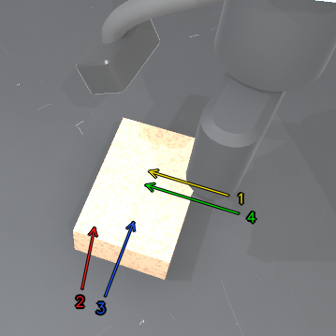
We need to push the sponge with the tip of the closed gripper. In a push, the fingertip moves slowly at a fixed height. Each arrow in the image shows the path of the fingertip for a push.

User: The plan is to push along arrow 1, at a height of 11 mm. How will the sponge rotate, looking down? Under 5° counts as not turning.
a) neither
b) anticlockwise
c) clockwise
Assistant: b
